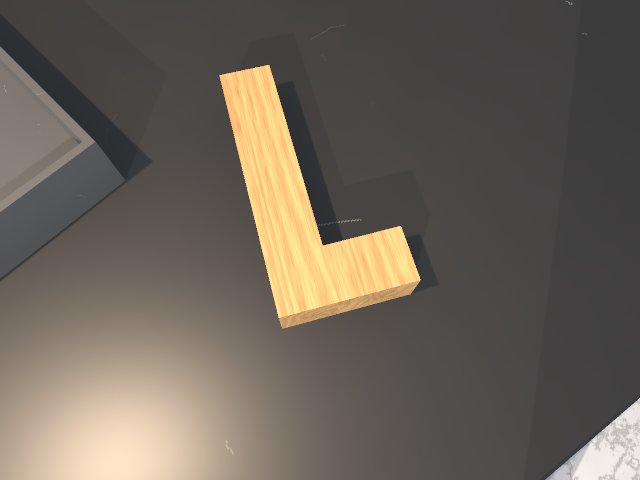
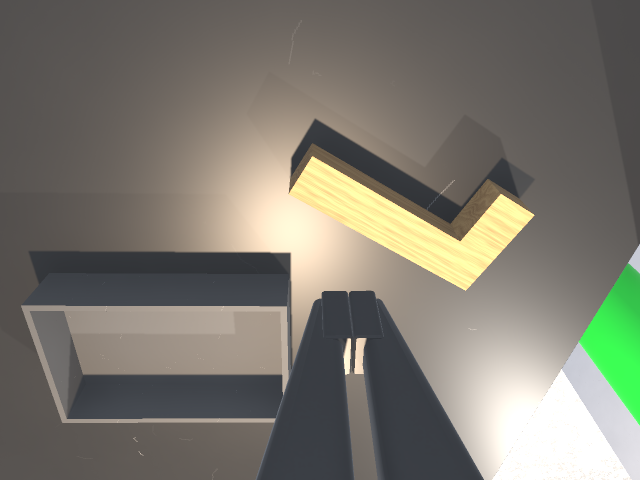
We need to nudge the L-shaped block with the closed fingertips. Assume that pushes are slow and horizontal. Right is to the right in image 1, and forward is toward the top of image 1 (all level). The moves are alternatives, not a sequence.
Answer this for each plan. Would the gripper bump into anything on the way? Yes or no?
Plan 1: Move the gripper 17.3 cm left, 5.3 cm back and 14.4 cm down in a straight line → No
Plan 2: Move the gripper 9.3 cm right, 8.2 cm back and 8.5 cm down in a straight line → No
